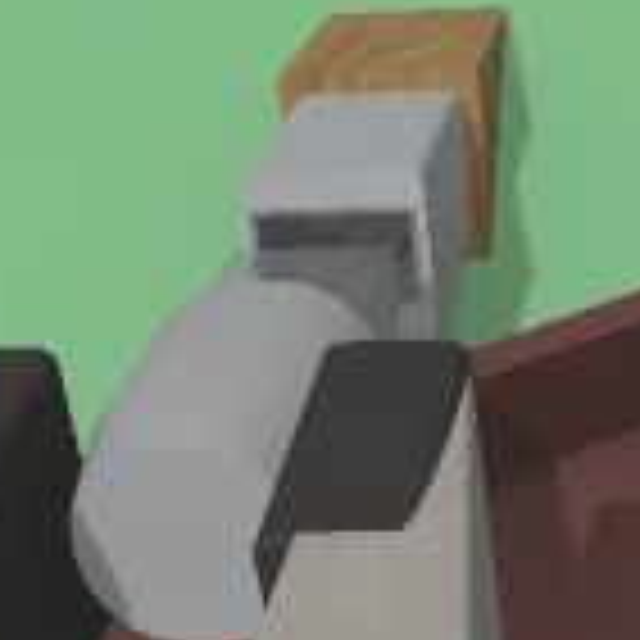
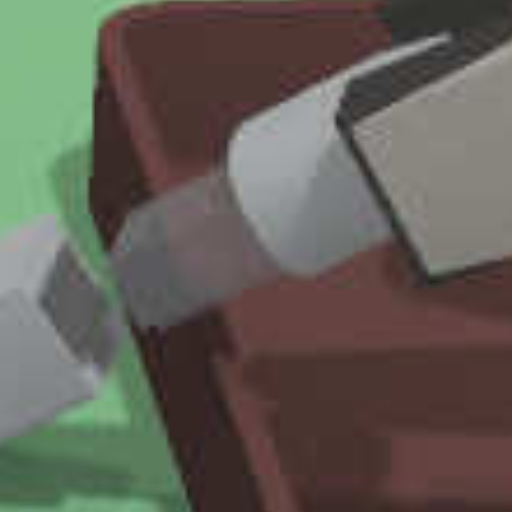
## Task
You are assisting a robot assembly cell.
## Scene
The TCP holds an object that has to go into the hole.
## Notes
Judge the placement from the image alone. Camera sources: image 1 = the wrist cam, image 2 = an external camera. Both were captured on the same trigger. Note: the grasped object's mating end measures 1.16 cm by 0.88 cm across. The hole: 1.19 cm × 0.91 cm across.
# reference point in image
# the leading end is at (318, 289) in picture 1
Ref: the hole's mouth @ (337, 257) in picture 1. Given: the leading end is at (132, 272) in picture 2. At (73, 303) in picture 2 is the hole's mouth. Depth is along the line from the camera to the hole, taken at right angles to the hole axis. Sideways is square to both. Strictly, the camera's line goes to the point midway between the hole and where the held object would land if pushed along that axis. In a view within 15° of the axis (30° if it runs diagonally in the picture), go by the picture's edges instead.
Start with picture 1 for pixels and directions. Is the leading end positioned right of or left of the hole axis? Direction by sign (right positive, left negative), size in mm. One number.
-0.1
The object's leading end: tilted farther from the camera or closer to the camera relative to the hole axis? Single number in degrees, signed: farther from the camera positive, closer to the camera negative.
0
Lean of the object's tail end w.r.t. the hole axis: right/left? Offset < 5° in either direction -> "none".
none
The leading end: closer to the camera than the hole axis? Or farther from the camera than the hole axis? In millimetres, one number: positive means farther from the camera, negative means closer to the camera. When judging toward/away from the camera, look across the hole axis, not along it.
-0.1
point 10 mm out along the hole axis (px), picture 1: (309, 310)
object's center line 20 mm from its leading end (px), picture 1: (254, 414)
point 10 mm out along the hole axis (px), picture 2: (164, 258)
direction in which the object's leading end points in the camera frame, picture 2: [-0.80, 0.39, 0.46]
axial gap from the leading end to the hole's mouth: 6.6 mm
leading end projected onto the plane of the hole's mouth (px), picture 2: (72, 302)
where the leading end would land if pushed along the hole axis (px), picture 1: (336, 256)
